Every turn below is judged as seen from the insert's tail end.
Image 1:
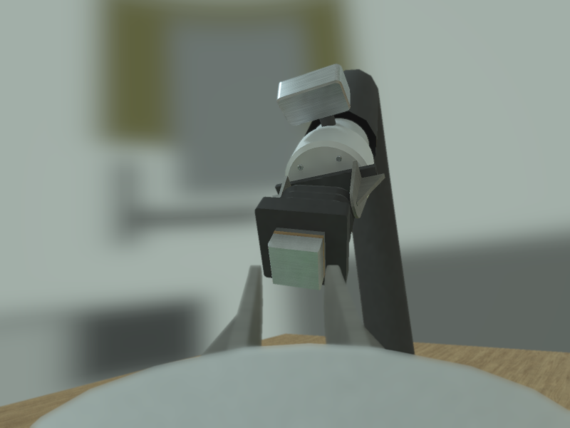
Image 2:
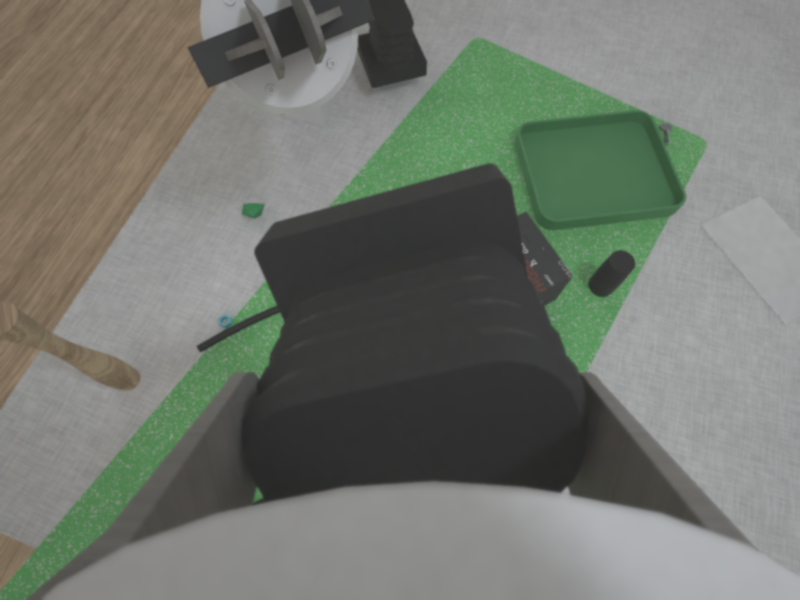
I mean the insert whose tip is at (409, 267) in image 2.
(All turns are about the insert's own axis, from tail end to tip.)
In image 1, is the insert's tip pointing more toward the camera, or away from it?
Toward

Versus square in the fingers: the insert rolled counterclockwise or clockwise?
Counterclockwise
